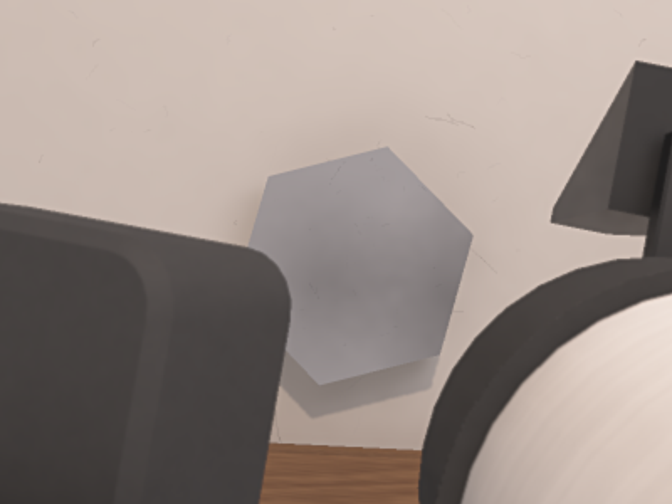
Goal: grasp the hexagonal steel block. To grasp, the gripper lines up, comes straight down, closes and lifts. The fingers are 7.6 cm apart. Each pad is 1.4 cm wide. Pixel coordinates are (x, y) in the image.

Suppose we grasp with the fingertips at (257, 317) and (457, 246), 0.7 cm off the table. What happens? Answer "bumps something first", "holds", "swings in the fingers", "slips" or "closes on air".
bumps something first
